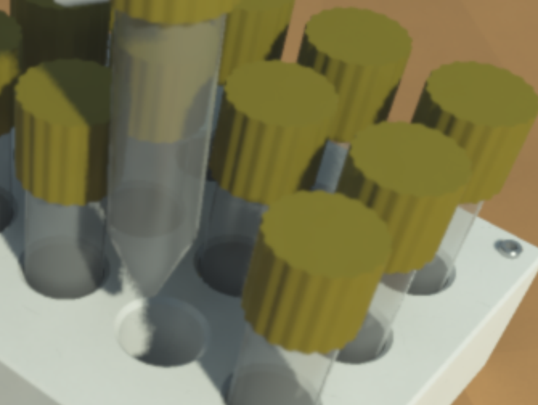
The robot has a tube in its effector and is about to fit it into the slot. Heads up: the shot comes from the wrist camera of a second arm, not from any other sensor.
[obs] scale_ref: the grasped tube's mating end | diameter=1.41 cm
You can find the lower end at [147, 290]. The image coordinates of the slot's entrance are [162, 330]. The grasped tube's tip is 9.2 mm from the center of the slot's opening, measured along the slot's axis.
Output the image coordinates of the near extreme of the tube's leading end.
[145, 297]
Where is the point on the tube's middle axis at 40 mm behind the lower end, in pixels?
[166, 58]
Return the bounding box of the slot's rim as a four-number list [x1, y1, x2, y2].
[119, 300, 205, 363]
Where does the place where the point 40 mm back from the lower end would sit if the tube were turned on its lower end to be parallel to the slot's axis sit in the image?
[179, 69]
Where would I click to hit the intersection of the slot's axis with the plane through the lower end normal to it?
[169, 292]
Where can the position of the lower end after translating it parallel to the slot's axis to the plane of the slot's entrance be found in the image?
[141, 329]
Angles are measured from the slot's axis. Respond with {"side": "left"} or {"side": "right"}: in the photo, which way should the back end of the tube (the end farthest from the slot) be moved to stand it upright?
{"side": "right"}
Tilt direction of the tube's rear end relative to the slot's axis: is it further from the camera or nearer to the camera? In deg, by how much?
further, 3°
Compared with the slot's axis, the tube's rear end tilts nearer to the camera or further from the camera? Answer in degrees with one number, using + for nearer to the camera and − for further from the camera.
-3
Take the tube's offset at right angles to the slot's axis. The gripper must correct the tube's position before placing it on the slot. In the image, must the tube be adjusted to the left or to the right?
To the right
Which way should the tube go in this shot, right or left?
It should go right.
